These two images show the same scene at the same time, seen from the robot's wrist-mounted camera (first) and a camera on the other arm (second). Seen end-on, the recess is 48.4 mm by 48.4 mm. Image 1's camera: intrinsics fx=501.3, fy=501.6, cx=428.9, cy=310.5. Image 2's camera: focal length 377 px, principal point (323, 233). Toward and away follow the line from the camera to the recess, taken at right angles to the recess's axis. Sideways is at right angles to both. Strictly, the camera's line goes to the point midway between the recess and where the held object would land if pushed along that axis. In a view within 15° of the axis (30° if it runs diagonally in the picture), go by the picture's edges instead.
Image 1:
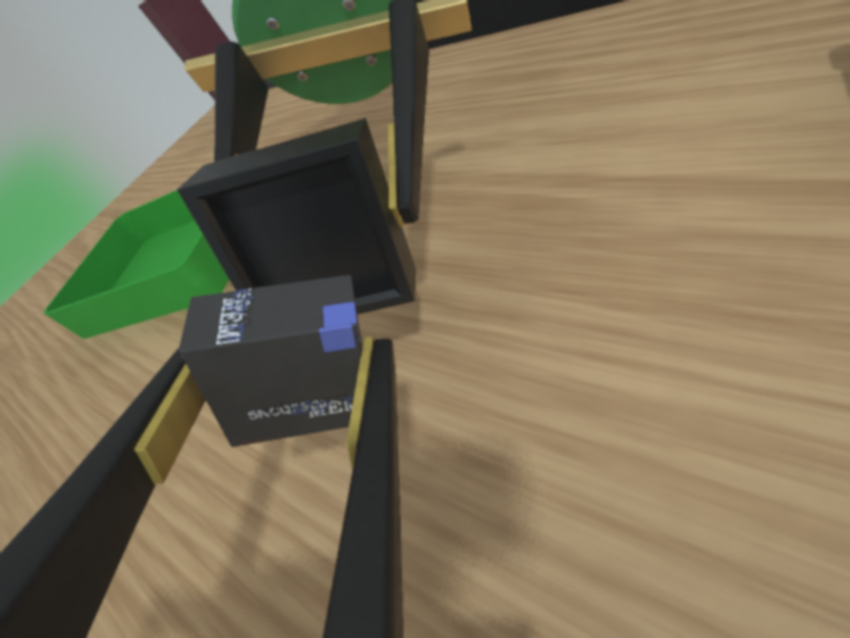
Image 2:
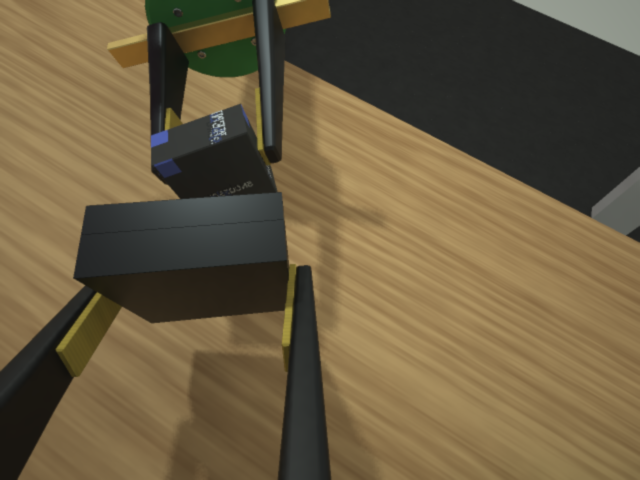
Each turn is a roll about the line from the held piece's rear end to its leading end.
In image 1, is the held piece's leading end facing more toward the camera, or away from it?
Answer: away
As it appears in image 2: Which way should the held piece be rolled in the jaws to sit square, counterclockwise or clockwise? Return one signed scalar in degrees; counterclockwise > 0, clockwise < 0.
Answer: -1
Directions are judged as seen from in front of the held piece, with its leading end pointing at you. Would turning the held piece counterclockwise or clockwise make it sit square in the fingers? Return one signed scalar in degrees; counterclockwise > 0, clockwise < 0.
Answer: -1
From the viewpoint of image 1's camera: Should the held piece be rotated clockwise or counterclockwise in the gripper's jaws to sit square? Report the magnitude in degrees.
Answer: counterclockwise, 1°
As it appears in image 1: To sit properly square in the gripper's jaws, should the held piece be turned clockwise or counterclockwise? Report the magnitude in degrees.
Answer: counterclockwise, 1°
